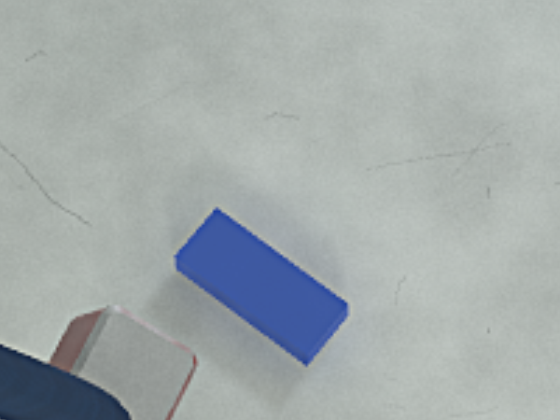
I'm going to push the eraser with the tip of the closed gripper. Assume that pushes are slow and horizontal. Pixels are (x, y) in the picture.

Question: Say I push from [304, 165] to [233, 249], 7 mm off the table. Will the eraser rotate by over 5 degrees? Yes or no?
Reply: Yes
